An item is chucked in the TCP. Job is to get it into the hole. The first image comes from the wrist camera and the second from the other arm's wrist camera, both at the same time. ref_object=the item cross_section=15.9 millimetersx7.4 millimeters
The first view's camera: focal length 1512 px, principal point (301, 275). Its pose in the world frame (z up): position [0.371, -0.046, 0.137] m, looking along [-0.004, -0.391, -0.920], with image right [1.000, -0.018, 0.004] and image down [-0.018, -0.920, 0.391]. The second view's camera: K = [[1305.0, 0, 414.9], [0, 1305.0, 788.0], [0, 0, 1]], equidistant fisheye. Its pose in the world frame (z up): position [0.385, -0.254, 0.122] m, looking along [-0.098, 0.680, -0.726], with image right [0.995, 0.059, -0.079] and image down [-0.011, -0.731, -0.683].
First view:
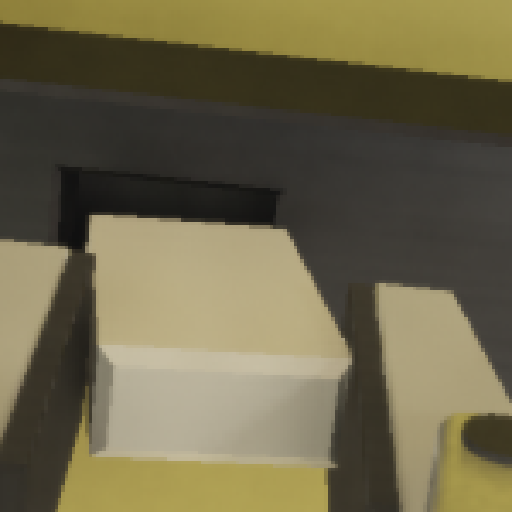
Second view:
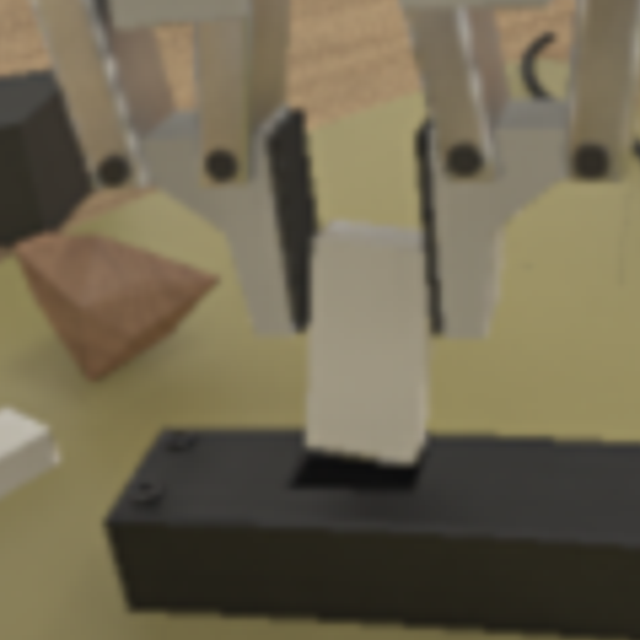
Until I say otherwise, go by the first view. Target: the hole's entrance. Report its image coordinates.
(165, 239)

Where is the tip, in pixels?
(183, 261)

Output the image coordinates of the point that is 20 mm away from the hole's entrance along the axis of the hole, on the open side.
(143, 341)

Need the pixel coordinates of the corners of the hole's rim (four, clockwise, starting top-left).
(60, 173), (278, 197), (265, 302), (54, 280)

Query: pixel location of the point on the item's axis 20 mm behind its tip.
(204, 342)

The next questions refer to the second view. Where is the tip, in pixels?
(365, 447)

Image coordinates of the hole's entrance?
(356, 469)

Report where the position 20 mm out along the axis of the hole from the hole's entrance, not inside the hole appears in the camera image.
(340, 350)

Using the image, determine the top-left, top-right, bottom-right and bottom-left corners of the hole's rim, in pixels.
(305, 450), (422, 454), (410, 490), (288, 485)

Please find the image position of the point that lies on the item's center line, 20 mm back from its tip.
(373, 320)

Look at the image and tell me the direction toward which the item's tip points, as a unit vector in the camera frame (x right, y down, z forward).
[-0.07, 0.75, 0.66]

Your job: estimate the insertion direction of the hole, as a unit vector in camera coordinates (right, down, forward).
[0.08, 0.68, 0.73]

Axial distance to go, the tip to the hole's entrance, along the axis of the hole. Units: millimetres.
4.0 mm

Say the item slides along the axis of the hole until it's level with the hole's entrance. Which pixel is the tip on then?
(368, 470)

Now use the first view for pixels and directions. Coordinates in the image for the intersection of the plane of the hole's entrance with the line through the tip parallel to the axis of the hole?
(186, 243)

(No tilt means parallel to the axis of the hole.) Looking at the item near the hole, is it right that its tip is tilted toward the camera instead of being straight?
No

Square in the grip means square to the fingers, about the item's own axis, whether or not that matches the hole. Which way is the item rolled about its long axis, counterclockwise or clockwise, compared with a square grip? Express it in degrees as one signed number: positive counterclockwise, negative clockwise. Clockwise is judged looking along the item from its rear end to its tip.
0

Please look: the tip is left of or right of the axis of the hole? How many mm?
Right, 1.9 mm

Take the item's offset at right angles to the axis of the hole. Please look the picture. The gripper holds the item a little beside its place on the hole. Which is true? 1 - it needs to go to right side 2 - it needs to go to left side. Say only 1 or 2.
2

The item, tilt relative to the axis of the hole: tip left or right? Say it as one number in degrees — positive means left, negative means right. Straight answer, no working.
7

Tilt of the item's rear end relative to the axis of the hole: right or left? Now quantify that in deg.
Right, 7°
